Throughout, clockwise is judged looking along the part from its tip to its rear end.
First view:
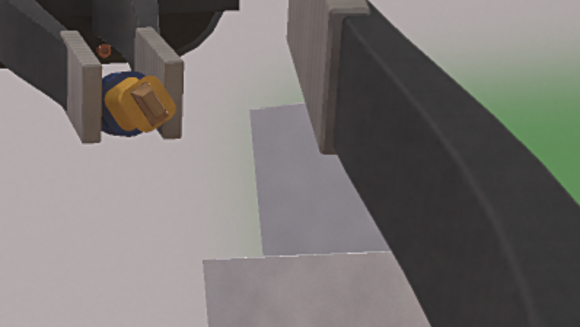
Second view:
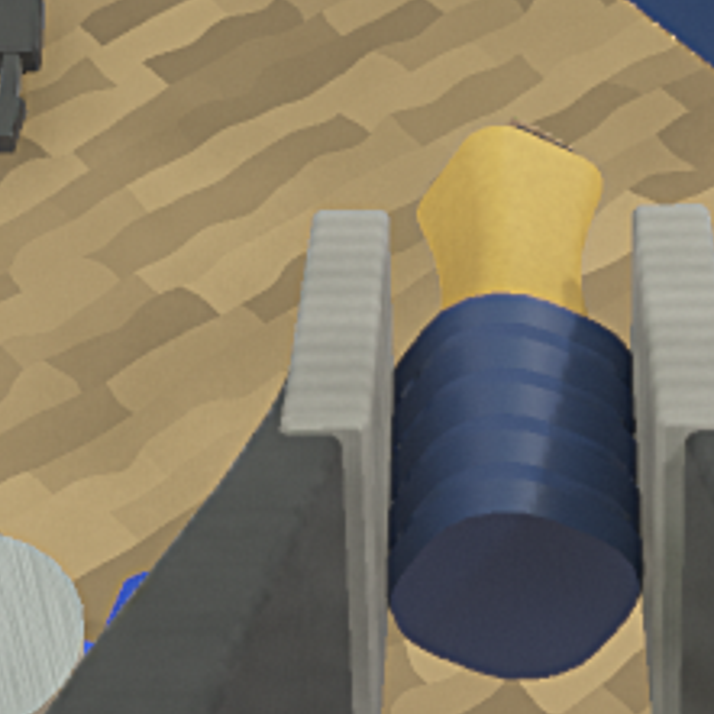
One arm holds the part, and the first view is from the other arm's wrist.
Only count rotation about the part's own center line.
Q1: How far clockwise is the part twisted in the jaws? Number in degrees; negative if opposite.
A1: -31

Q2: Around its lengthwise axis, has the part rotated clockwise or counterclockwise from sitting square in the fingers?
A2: counterclockwise
